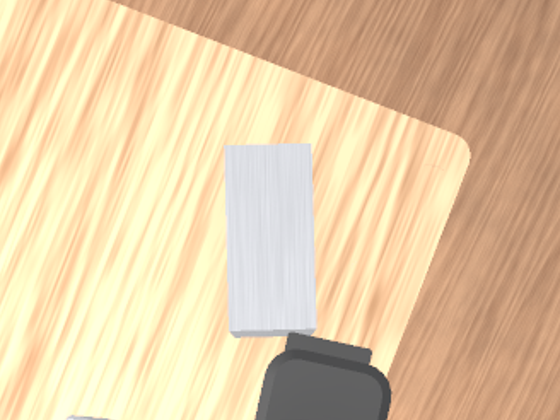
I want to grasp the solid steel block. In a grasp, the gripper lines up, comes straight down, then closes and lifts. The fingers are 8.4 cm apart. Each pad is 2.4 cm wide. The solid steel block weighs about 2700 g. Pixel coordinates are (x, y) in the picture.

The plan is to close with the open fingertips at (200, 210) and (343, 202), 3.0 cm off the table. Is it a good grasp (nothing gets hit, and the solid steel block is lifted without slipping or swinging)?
No
